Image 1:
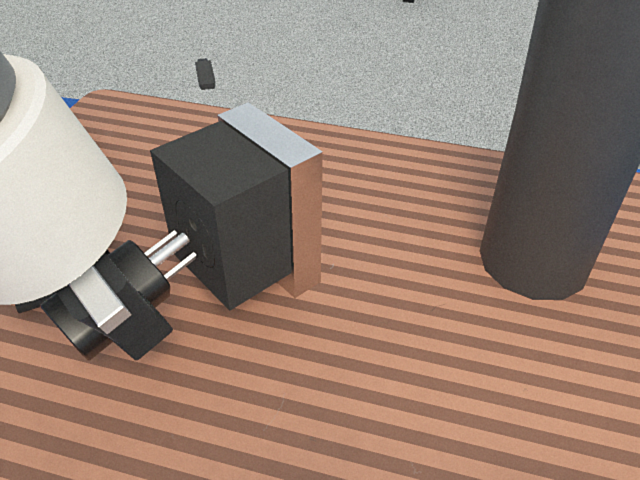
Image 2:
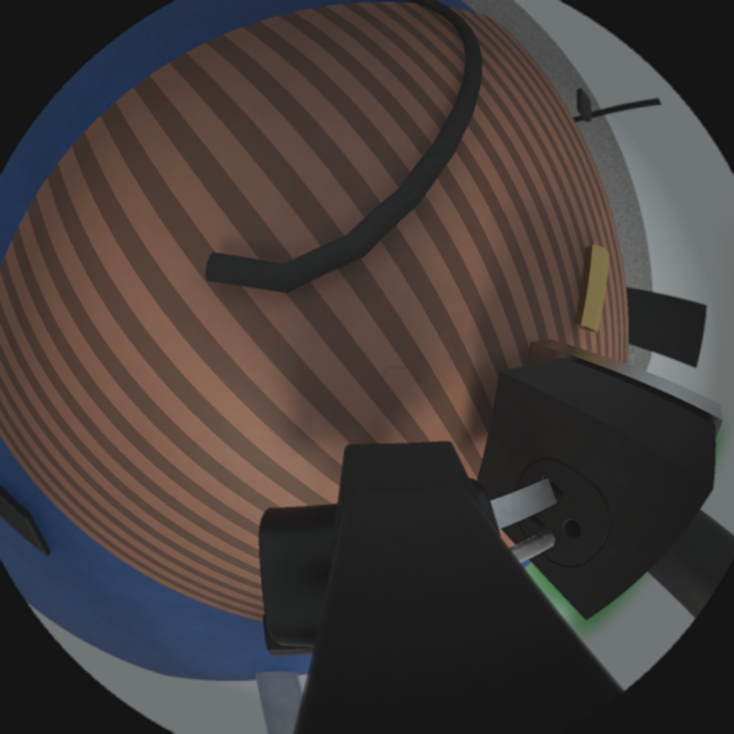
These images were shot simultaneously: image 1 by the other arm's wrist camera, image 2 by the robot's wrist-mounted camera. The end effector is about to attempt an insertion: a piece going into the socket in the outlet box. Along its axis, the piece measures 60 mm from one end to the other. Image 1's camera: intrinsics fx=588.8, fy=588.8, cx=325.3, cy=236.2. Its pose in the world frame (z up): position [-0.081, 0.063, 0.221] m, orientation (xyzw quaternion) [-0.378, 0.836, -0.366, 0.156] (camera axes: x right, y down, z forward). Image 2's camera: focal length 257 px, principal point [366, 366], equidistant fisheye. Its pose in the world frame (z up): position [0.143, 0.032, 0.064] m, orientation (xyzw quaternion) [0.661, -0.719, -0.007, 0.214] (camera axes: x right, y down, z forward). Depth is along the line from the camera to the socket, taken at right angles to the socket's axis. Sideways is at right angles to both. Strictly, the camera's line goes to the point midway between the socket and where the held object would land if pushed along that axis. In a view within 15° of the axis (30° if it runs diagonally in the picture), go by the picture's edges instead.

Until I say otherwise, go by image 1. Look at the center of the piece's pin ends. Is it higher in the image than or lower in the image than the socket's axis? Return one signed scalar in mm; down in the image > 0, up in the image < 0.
+0.6
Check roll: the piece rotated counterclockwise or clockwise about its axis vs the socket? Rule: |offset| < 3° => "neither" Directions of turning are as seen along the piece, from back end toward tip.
clockwise
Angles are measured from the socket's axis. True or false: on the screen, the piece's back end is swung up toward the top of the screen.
False
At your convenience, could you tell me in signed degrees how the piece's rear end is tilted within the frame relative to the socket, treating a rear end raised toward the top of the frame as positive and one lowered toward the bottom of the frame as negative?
-10°
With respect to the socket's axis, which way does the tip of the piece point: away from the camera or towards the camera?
towards
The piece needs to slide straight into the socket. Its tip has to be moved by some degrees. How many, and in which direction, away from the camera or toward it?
5 degrees, away from the camera.
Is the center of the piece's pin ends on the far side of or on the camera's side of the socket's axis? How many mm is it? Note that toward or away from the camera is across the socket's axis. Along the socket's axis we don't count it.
2.0 mm to the far side
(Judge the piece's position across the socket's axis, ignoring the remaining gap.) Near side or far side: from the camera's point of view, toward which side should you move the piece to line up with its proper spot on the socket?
Near side
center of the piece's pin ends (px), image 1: [186, 240]
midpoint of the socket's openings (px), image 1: [194, 234]
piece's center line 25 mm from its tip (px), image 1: [138, 277]
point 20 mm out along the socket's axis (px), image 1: [153, 256]
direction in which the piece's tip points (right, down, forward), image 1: [0.69, -0.60, 0.39]
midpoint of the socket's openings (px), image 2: [556, 515]
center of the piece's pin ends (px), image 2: [543, 516]
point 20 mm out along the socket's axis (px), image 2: [499, 556]
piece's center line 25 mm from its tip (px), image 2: [449, 553]
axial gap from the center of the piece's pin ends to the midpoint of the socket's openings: 4.0 mm
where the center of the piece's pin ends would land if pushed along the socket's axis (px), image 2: [552, 509]
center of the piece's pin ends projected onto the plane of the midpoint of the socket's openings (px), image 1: [194, 236]
